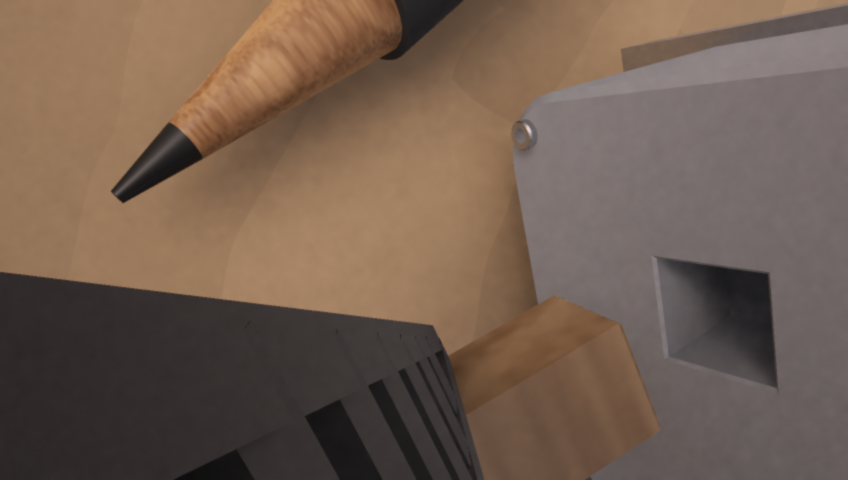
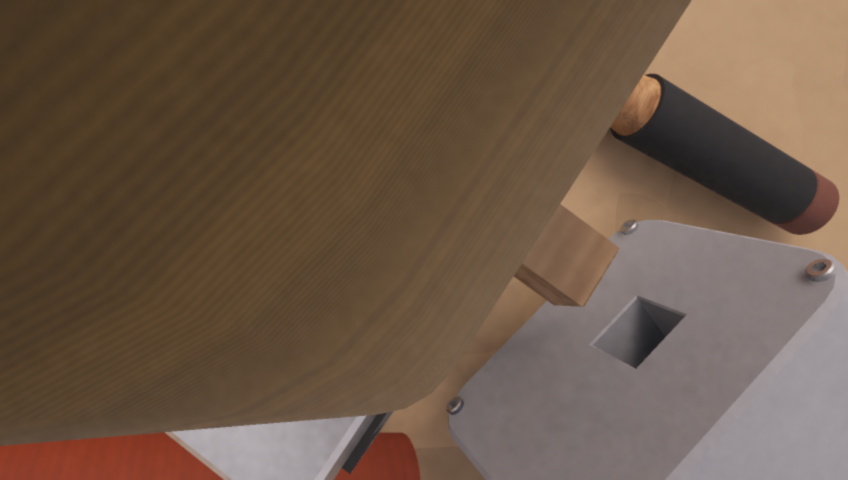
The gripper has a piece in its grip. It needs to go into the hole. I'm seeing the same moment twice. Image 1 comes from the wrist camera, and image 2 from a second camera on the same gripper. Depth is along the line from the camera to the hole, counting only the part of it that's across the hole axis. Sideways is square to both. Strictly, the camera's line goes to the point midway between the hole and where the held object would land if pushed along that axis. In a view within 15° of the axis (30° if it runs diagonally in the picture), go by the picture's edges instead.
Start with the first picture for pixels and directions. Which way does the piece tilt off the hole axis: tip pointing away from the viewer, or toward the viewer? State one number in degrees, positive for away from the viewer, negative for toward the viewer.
-19

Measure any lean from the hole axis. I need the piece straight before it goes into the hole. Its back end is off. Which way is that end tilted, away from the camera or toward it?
Away from the camera.

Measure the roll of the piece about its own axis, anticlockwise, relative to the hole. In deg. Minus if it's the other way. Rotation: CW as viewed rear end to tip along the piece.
5

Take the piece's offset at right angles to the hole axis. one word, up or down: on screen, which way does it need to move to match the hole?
down

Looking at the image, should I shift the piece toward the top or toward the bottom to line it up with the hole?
Shift it toward the bottom of the image.

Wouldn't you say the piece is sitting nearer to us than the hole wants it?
No

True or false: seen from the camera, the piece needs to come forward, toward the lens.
True
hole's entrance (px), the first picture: [711, 320]
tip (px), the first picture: [607, 356]
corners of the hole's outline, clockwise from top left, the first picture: [654, 259], [765, 275], [774, 389], [666, 357]
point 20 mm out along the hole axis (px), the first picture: [603, 392]
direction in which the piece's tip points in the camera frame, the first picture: [0.87, -0.45, 0.20]
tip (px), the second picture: [586, 279]
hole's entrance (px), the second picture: [635, 330]
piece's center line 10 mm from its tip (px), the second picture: [548, 250]
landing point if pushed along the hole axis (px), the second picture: [620, 323]
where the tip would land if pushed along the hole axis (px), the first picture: [676, 313]

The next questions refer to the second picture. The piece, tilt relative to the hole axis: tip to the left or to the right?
right

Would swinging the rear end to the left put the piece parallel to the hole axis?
no
